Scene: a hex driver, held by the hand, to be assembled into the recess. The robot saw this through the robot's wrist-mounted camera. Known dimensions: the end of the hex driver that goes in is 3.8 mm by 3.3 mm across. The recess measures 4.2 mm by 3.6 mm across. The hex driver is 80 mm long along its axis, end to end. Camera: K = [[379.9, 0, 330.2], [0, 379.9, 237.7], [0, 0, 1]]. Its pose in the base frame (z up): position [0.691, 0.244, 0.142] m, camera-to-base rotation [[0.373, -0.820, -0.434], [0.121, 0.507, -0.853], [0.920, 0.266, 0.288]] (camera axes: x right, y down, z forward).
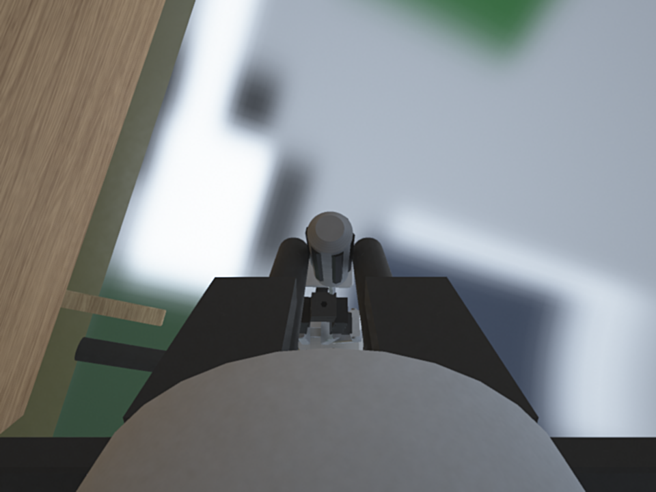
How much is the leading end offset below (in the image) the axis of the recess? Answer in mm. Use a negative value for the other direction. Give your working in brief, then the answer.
Leading end at (332, 291), recess at (324, 304)
Gap along the axis ≈ 34.4 mm
Pushed straight in, it lands at (327, 303)
Its miss has a component of 0.2 px toward the top of the picture
Scale that way ≈ 1.62 px/mm
Offset = 0.2 / 1.62 = 0.1 mm
Final answer: -0.1
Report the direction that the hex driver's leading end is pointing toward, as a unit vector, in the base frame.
[-0.72, -0.58, 0.38]
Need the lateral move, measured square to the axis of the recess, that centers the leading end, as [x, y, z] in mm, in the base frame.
[-0.8, -0.1, -2.1]
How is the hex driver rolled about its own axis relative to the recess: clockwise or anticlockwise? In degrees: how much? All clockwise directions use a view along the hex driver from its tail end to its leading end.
Unclear from this view: somewhere between 25° clockwise and 13° anticlockwise. A closer look or another angle would help.
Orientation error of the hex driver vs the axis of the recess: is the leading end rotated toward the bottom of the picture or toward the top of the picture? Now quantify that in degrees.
2° down
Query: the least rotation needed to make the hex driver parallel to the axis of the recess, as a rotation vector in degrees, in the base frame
[4, -4, 1]
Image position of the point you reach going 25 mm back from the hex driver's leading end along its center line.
(331, 277)
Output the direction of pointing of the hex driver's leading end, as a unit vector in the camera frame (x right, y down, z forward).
[0.01, 0.39, 0.92]
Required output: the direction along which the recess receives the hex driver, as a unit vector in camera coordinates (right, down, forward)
[-0.08, 0.36, 0.93]
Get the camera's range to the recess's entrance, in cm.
23.7 cm
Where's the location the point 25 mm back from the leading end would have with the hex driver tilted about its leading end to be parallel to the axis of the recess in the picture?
(336, 279)
